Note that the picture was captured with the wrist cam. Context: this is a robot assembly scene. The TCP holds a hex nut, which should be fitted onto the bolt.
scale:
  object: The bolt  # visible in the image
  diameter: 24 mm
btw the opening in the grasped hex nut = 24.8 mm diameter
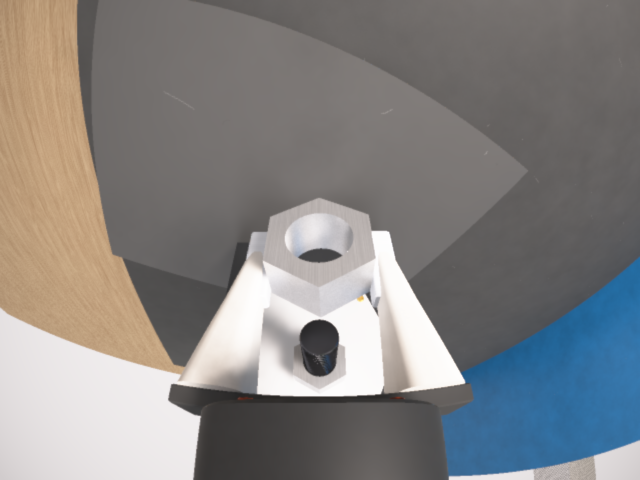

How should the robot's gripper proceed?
Swing the hex nut's tail end 3.2° nearer to the camera, pivoting on its leading end. Shift the hex nut 1 mm to the left and 6 mm nearer to the camera. Then guide it straight on.
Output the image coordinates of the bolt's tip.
[319, 336]
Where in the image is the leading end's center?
[320, 270]
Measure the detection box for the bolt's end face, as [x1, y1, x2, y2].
[300, 319, 337, 353]
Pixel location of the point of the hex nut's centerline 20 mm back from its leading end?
[319, 236]
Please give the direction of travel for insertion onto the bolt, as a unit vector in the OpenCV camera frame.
[0.00, 0.65, 0.76]
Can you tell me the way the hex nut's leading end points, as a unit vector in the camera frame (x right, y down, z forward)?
[0.03, 0.69, 0.73]
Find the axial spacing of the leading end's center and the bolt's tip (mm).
60 mm
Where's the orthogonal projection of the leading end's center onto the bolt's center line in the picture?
[318, 281]
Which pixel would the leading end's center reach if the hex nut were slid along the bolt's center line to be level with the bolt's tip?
[320, 327]
